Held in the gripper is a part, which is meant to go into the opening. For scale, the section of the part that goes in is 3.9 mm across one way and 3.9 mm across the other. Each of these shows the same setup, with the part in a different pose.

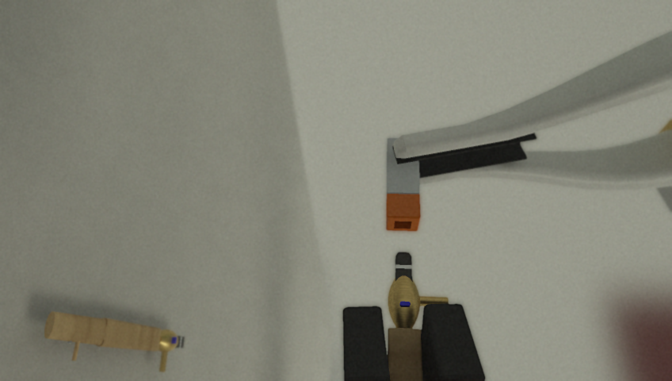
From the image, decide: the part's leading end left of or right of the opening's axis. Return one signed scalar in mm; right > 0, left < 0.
0.0
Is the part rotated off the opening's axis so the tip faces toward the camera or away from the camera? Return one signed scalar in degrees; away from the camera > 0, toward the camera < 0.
0.0
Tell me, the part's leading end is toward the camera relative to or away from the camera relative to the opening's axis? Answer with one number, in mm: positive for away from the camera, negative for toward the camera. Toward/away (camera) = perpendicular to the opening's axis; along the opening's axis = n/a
0.0
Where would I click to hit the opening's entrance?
(402, 225)

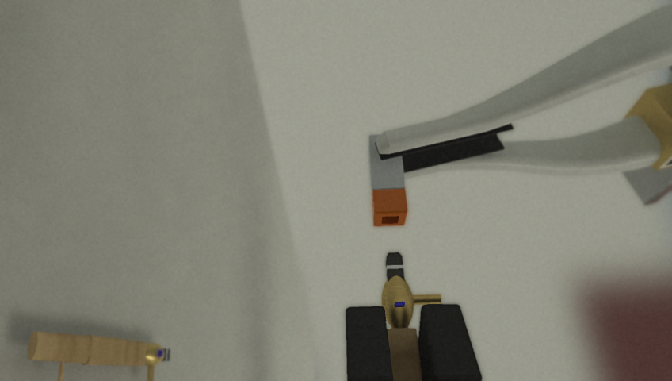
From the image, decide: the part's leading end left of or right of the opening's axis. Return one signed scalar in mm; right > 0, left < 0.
0.0
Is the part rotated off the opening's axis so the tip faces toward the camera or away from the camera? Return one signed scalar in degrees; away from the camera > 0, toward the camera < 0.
0.0
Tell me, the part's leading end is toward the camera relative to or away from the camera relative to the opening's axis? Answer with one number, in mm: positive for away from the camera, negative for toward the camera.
0.0
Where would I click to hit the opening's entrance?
(390, 220)
